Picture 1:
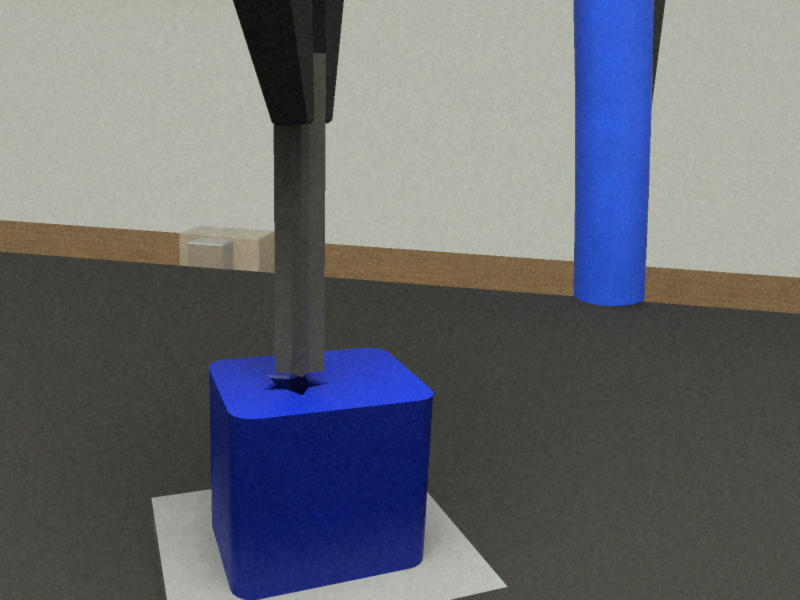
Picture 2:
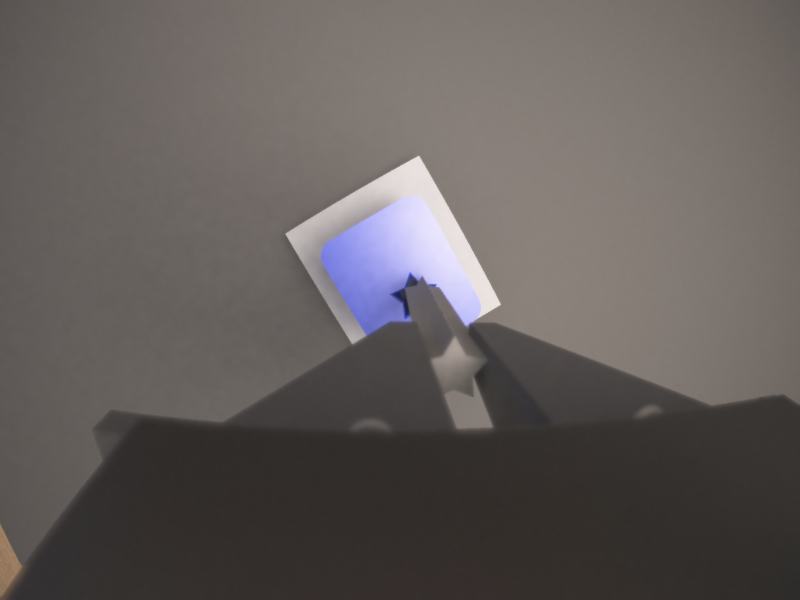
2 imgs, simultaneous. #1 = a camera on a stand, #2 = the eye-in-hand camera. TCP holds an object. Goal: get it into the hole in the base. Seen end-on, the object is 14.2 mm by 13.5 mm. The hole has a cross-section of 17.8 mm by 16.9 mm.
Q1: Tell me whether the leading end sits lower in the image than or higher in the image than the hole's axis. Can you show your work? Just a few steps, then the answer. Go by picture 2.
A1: Leading end at [422, 293], hole at [415, 296]
Gap along the axis ≈ 5.3 mm
Pushed straight in, it lands at [420, 291]
Its miss has a component of 5.4 px toward the top of the picture
Scale that way ≈ 2.35 px/mm
Offset = 5.4 / 2.35 = 2.3 mm
Answer: Higher
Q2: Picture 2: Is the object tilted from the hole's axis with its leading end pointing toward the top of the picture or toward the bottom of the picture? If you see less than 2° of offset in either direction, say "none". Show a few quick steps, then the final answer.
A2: Leading end at [422, 293]
50 mm back along its center line: [434, 323]
If it were straight, that would be at [441, 319]
The difference has a component of 4.1 px toward the bottom of the picture
At about 3.32 px/mm, that's 4.1 / 3.32 = 1.2 mm
Its tail end leans asin(1.2 / 50) = 1° that way, so its leading end points toward the top of the picture
Answer: none
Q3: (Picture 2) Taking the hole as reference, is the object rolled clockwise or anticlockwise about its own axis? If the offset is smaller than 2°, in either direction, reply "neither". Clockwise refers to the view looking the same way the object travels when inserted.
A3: Clockwise
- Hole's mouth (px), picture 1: [293, 382]
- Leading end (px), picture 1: [299, 369]
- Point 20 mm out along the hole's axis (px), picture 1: [294, 319]
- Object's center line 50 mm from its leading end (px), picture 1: [299, 200]
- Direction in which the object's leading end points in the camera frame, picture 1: [-0.03, 0.98, 0.21]
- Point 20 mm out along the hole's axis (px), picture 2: [420, 305]
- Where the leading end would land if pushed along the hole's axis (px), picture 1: [299, 386]
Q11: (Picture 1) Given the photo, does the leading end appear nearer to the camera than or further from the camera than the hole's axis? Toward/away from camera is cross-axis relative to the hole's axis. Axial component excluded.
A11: Nearer
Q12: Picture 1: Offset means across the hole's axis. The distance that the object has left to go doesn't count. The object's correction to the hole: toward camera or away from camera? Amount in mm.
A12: Away from camera, 3.0 mm.
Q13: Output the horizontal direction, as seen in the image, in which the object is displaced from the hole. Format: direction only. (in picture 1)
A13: right
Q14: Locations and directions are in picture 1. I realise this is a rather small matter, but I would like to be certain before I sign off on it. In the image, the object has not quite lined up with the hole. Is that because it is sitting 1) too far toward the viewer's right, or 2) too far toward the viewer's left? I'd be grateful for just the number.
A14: 1
